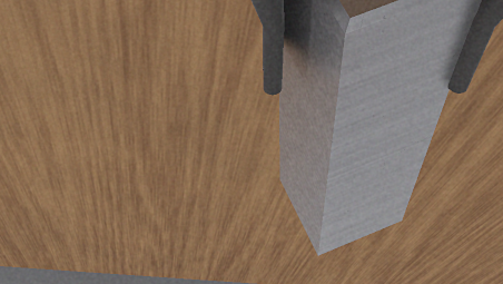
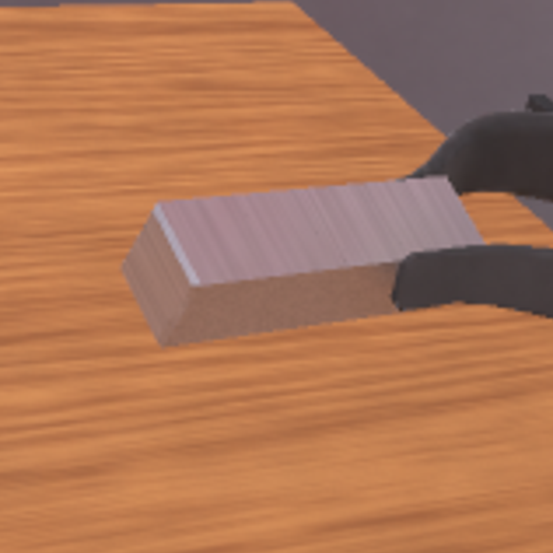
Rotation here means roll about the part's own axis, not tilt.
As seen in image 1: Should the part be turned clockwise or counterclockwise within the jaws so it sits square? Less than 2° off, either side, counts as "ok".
Clockwise

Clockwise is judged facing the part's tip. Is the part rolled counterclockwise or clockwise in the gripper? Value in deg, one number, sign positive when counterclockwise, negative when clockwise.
-23

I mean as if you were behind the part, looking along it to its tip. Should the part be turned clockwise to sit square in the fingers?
Yes
